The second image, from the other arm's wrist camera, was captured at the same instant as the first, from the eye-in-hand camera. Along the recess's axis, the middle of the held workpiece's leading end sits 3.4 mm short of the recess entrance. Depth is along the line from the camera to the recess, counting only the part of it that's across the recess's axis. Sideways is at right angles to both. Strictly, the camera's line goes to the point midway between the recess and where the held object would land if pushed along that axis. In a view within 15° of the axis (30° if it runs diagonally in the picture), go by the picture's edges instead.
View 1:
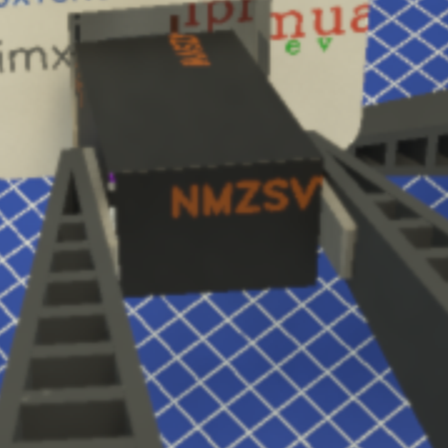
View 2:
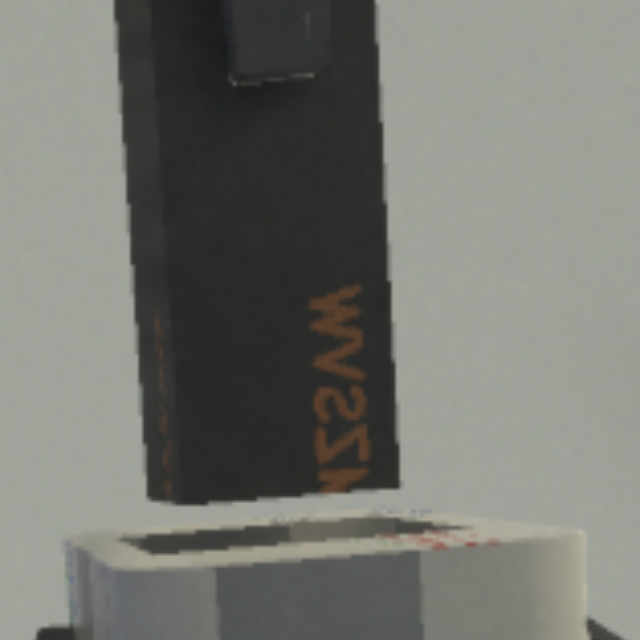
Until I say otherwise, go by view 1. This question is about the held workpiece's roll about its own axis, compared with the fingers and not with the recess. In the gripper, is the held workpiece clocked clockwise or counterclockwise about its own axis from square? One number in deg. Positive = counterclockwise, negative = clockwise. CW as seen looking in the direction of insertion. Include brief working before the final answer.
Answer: Across its tip, its midline runs from [75, 93] to [231, 81]
Square in the fingers, that would run from [75, 93] to [231, 81]
So it's rolled about 0°
Answer: 0
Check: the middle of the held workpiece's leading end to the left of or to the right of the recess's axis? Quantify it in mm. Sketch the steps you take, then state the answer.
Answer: Tip at [153, 87], recess at [169, 77]
Gap along the axis ≈ 3.4 mm
Pushed straight in, it lands at [150, 80]
Its miss has a component of 18.8 px left
Scale that way ≈ 6.02 px/mm
Offset = 18.8 / 6.02 = 3.1 mm
Answer: Left, 3.1 mm
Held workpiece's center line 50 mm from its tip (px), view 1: [207, 214]
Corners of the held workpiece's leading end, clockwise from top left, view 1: [73, 42], [232, 29], [230, 131], [77, 142]
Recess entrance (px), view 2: [276, 533]
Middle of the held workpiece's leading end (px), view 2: [264, 494]
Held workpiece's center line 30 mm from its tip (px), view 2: [243, 153]
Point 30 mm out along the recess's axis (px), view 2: [256, 187]
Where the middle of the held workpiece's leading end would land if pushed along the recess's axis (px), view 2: [266, 532]
